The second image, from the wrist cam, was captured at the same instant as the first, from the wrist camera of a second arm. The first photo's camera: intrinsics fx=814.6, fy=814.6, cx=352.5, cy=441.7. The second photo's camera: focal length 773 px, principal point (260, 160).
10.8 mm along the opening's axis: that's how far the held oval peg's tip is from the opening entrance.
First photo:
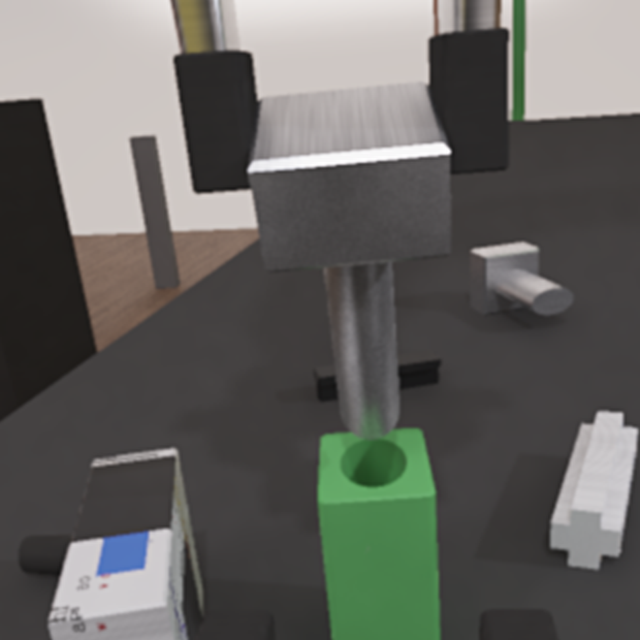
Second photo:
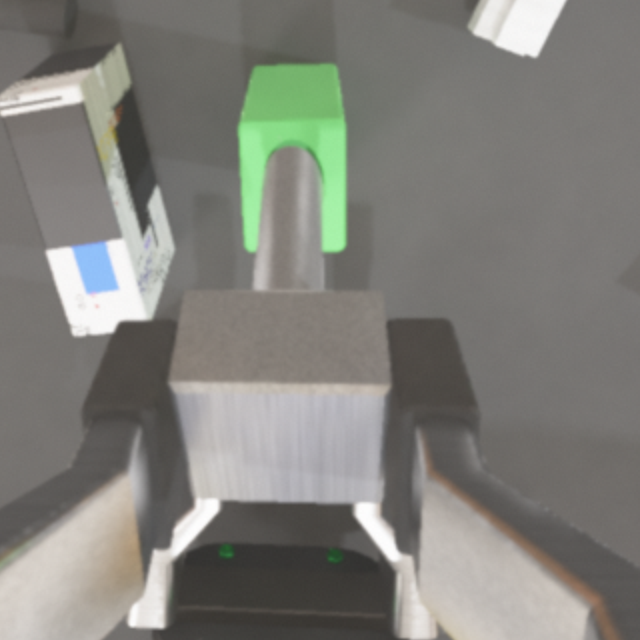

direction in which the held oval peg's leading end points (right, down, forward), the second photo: [0.06, -0.62, 0.78]
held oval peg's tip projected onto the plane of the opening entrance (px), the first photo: (372, 451)
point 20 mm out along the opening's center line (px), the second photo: (291, 228)
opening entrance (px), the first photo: (373, 461)
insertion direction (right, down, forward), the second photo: [0.05, -0.37, 0.93]
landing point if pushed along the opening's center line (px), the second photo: (293, 167)
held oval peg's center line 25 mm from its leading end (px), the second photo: (289, 274)
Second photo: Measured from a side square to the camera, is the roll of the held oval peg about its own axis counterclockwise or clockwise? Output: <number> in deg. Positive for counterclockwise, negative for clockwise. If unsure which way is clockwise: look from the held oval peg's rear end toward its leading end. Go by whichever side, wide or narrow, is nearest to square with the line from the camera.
3
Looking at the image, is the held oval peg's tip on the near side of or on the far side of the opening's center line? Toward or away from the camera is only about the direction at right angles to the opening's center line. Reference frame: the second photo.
near side
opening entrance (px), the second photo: (293, 188)
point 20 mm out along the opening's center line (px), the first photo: (367, 373)
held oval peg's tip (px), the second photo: (292, 187)
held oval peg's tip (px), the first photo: (369, 406)
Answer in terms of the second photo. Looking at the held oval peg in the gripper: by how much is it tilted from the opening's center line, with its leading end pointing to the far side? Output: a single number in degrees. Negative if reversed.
-17
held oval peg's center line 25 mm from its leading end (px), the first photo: (361, 305)
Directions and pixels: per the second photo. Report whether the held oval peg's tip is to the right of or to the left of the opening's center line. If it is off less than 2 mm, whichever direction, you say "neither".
neither
